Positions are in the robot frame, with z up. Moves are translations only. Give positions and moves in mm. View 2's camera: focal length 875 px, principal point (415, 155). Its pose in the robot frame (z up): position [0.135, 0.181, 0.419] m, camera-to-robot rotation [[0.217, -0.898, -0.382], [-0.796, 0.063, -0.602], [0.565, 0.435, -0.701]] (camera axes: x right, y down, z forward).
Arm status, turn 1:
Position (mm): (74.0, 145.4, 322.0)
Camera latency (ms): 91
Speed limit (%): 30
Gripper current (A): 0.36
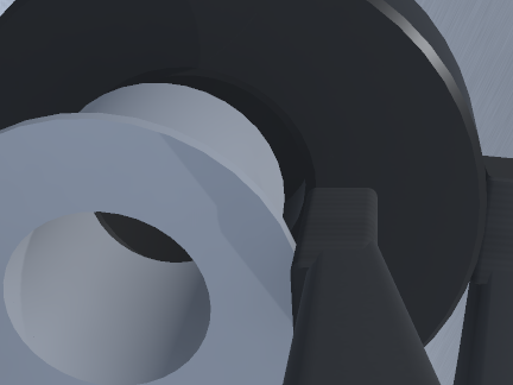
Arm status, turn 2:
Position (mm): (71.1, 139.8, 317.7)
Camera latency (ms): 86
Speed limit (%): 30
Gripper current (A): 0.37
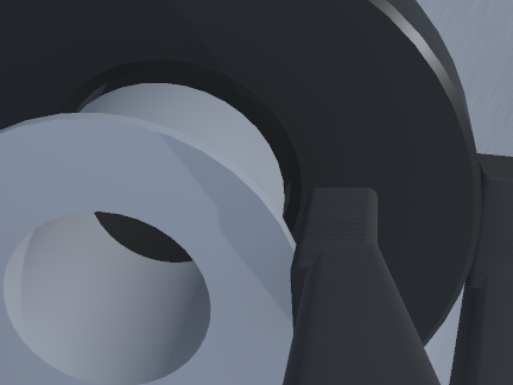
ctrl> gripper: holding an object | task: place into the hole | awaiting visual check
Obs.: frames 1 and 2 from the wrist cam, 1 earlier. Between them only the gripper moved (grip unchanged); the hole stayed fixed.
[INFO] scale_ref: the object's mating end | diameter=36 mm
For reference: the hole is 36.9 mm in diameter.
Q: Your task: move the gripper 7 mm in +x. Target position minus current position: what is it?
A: (7.0, 0.0, 0.0)
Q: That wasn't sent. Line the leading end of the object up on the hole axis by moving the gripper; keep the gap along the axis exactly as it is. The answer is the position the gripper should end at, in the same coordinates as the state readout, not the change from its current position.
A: (71.3, 139.9, 317.7)
